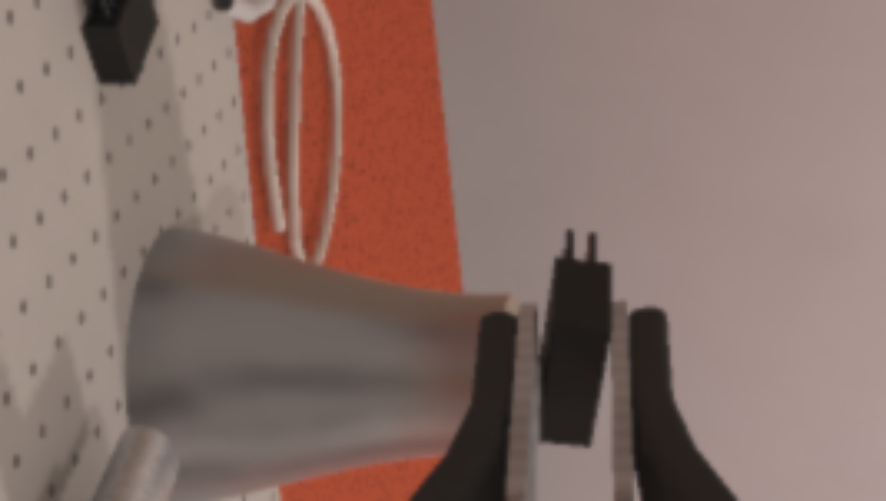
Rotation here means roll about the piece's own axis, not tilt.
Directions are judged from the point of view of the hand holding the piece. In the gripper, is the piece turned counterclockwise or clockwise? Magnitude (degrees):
clockwise, 10°

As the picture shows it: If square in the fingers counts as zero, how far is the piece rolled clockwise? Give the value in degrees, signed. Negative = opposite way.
+10

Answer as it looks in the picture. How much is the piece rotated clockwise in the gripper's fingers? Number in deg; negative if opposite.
+10
